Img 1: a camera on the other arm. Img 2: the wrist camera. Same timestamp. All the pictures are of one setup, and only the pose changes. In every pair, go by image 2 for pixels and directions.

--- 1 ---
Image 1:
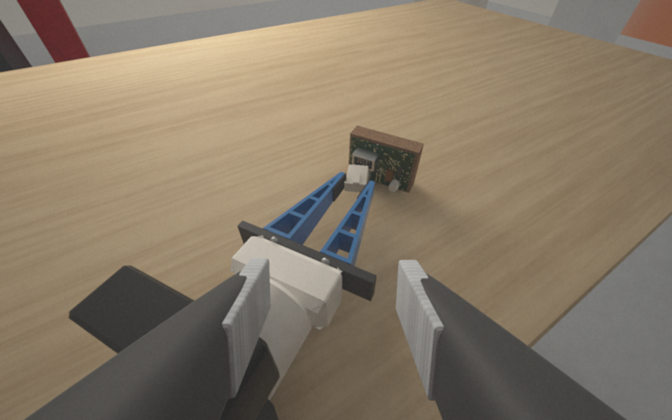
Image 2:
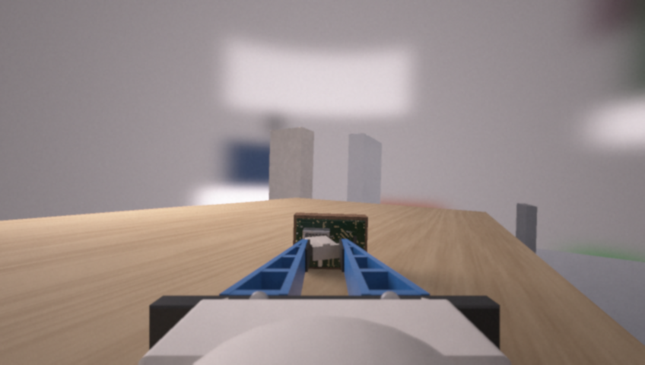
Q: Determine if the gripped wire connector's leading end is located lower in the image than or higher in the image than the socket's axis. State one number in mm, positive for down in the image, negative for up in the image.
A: 0.1
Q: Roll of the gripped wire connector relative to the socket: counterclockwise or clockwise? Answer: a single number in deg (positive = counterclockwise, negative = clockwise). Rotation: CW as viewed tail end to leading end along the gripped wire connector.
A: 1.7
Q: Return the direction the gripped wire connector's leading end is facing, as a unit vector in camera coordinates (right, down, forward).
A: [-0.32, -0.02, 0.95]

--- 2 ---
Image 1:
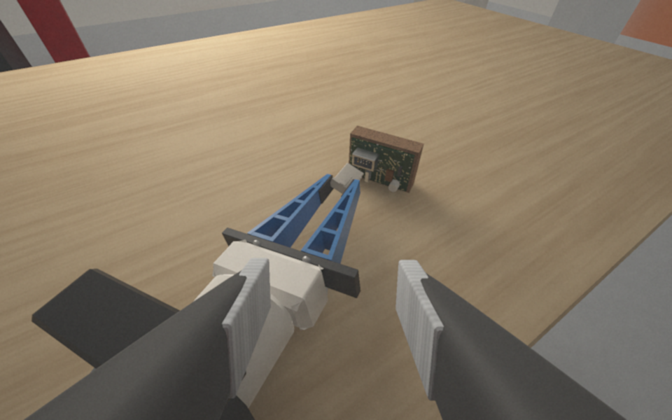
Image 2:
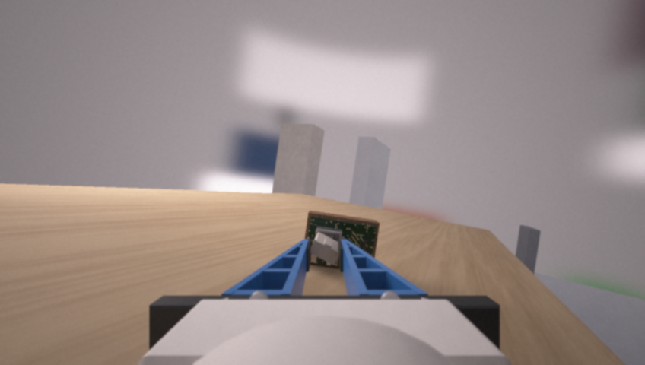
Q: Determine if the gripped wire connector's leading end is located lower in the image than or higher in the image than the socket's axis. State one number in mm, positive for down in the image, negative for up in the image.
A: -1.0
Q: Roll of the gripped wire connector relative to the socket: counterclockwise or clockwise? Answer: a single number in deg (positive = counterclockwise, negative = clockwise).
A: -18.8
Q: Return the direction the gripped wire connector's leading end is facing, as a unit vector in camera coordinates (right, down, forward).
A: [0.05, -0.01, 1.00]

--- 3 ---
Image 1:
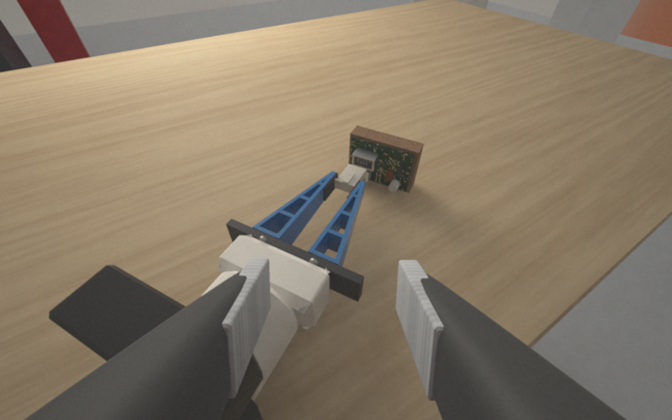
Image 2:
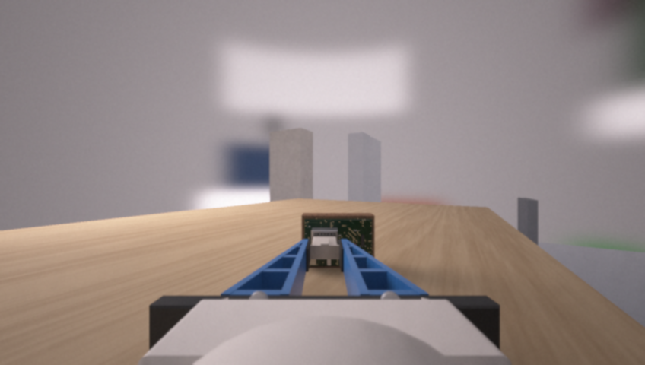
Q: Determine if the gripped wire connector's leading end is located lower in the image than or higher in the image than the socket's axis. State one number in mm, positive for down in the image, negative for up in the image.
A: 0.0
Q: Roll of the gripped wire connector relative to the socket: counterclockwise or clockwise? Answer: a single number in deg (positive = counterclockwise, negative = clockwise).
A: 0.0
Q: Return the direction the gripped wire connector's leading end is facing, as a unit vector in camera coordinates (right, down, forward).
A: [0.00, 0.00, 1.00]
